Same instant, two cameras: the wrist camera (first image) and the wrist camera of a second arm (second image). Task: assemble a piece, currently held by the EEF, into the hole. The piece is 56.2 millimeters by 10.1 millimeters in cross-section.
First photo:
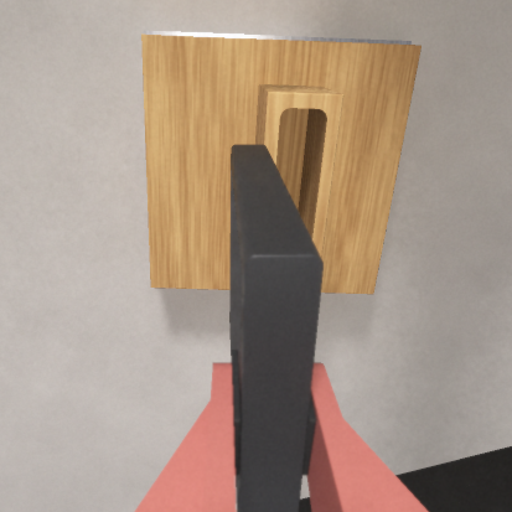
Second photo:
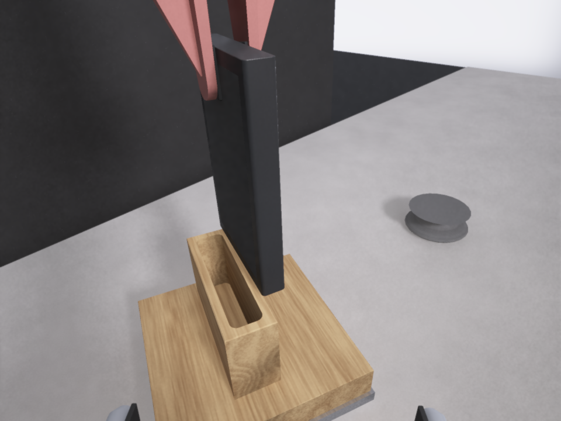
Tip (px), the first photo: (246, 242)
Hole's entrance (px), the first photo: (293, 217)
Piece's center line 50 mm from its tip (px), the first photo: (257, 317)
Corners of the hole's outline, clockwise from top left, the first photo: (280, 107), (328, 109), (304, 307), (264, 306)
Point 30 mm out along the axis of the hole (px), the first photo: (308, 251)
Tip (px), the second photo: (248, 253)
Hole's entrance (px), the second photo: (225, 274)
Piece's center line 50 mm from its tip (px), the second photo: (238, 151)
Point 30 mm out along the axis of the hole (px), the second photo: (216, 215)
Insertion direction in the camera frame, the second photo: [0.03, 0.85, 0.53]
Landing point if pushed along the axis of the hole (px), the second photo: (248, 254)
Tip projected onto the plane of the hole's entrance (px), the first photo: (246, 241)
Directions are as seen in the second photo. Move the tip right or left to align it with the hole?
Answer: Left
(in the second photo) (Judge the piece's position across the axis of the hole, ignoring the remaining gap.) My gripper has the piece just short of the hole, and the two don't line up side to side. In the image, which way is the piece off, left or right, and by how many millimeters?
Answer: Right, 11.2 mm
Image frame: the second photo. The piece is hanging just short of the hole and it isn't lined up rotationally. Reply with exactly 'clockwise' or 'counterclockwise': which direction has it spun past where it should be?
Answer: counterclockwise
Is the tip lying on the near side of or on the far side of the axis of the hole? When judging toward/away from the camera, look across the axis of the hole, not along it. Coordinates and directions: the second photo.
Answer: Far side
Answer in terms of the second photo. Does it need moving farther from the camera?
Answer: No.
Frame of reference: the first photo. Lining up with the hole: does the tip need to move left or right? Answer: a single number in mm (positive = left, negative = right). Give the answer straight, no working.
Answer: -15.3
